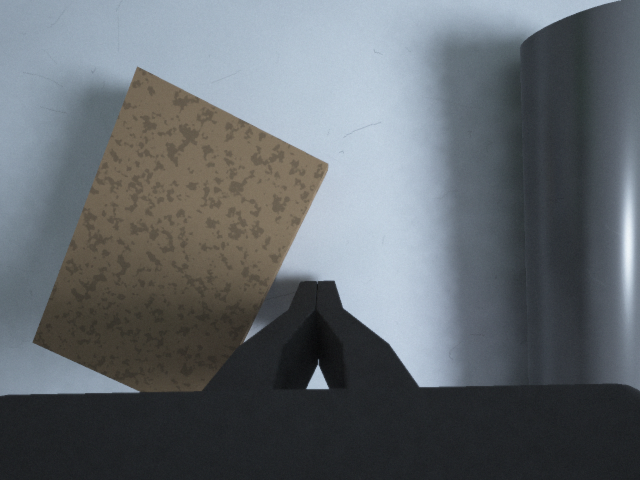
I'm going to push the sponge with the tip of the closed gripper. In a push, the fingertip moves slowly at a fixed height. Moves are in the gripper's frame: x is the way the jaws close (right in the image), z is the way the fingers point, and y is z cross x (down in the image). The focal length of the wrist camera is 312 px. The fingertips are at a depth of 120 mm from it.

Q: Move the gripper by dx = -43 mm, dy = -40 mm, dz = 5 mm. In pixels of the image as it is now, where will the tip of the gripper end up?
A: (198, 205)

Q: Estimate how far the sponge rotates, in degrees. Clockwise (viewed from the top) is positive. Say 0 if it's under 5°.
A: -28
